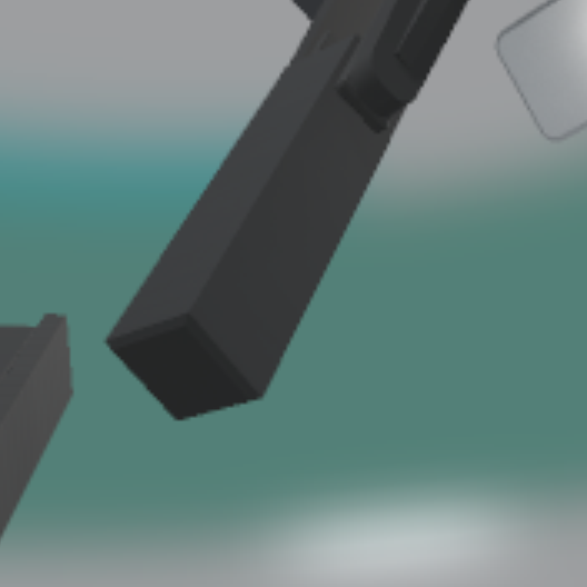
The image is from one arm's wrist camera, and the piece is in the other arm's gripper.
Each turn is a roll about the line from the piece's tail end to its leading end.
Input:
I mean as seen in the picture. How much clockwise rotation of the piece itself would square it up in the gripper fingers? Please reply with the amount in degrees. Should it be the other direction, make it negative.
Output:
-10
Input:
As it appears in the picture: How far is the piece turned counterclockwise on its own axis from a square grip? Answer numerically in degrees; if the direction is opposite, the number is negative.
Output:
-10
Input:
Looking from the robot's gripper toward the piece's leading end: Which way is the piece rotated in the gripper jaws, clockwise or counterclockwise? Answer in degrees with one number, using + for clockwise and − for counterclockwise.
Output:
-10
